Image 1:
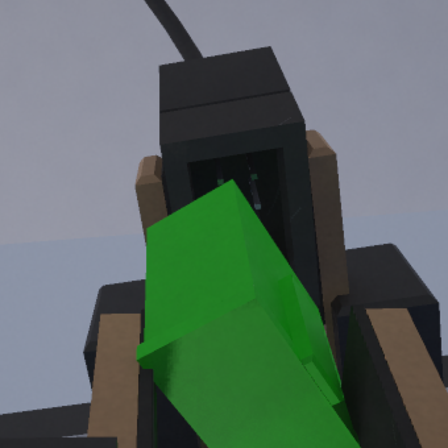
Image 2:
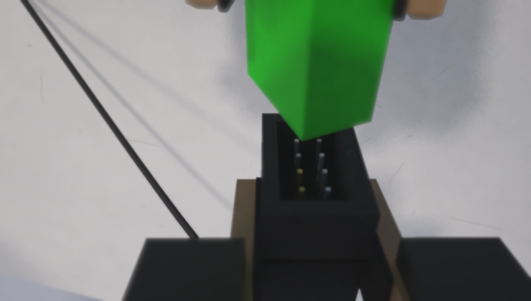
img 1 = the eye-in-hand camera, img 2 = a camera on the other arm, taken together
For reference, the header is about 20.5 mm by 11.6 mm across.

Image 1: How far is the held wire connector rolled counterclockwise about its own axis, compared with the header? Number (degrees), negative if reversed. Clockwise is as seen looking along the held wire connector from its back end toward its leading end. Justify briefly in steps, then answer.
Across its leading end, its midline runs from (194, 290) to (276, 245)
Matched to the header, that would run from (187, 275) to (282, 261)
So it's rolled about 23° counterclockwise
Answer: 23
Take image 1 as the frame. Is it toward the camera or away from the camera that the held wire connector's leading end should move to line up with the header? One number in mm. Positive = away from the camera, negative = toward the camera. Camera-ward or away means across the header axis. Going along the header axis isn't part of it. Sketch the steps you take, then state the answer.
Image 1: leading end at (234, 268), header at (244, 229)
Image 2: leading end at (303, 97), header at (312, 156)
Let g be the gap along the axis, d the offset away from image 1's camera, and s the offset to the right in image 1
s ≈ -2.0 mm
In image 1 it looks 4.1 mm out along the axis: 0.48 g + 0.88 d + 0.02 s = 4.1
In image 2 it looks 9.0 mm out along the axis: 0.76 g - 0.63 d + 0.13 s = 9.0
Solving: g = 11.1 mm, d = -1.3 mm
Answer: 1.3
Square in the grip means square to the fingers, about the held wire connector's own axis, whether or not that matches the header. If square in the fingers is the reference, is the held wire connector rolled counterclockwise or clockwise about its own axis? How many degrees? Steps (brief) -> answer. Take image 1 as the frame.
Across its leading end, its midline runs from (194, 290) to (276, 245)
Square in the fingers, that would run from (186, 269) to (282, 267)
So it's rolled about 32° counterclockwise
Answer: 32° counterclockwise
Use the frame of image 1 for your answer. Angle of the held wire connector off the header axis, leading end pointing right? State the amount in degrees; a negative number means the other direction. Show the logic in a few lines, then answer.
Leading end at (234, 268)
20 mm back along its center line: (253, 380)
If it were straight, that would be at (253, 380)
The difference has a component of 0.0 px left
At about 10.93 px/mm, that's 0.0 / 10.93 = 0.0 mm
Its back end leans asin(0.0 / 20) = 0° that way
Answer: 0
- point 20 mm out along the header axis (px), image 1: (262, 319)
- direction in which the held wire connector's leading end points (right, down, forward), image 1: [0.01, -0.50, 0.86]
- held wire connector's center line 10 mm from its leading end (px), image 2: (308, 34)
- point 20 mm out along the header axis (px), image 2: (323, 45)
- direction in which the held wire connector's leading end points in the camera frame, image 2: [0.00, 0.77, 0.64]
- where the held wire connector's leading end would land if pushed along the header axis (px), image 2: (299, 151)
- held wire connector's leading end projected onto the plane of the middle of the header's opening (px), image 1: (227, 223)
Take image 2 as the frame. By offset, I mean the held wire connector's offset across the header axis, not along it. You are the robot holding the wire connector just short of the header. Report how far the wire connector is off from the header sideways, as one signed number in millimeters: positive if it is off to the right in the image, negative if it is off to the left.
-2.2 mm
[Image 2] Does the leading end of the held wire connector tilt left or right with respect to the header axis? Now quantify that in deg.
0°
